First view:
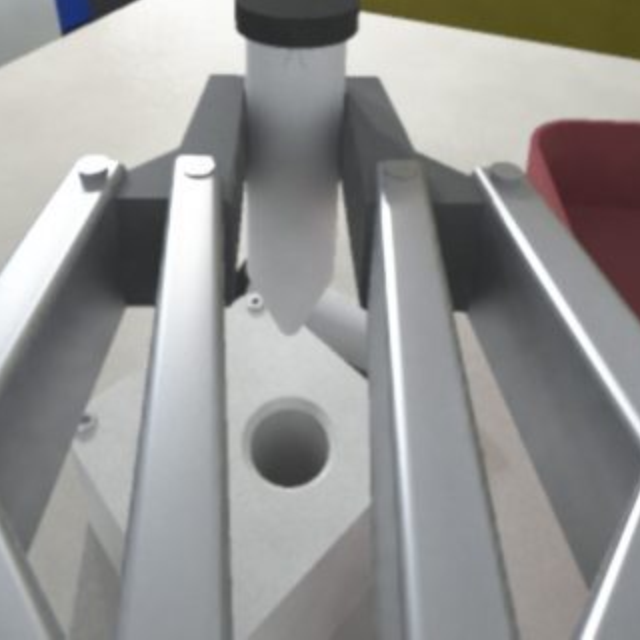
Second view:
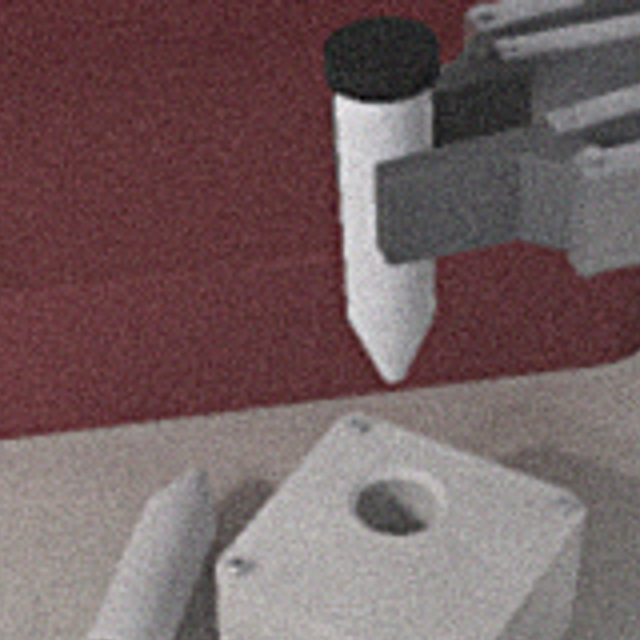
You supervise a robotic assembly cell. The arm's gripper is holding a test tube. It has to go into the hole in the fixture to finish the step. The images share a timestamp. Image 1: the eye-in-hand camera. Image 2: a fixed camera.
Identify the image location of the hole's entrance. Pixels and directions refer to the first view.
(289, 440)

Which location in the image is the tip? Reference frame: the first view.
(289, 327)

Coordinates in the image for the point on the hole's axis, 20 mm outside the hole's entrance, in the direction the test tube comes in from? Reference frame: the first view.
(286, 385)

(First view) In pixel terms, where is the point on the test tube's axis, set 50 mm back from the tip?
(293, 133)

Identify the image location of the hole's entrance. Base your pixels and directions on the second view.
(397, 500)

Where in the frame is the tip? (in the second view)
(394, 375)

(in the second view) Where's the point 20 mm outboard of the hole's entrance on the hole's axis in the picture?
(400, 434)

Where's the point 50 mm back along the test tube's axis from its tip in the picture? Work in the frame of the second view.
(386, 175)

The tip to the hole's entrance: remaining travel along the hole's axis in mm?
36.7 mm

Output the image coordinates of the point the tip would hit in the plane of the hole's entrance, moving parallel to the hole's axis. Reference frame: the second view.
(388, 498)

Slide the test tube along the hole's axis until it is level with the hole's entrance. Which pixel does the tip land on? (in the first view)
(293, 433)

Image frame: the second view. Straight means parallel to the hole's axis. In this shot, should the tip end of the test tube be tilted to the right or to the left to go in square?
It should be tilted to the left.

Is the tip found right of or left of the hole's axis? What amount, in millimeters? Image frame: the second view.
left, 2.1 mm

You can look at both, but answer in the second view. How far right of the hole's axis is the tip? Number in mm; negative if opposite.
-2.1

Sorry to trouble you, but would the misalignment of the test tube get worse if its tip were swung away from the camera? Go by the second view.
No

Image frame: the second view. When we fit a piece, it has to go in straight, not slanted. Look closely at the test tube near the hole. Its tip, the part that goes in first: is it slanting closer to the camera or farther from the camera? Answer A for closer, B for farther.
A

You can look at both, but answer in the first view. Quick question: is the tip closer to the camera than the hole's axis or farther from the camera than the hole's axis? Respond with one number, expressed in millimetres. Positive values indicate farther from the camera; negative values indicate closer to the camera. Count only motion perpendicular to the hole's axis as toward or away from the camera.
1.7

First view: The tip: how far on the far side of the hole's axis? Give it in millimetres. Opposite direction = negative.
1.7
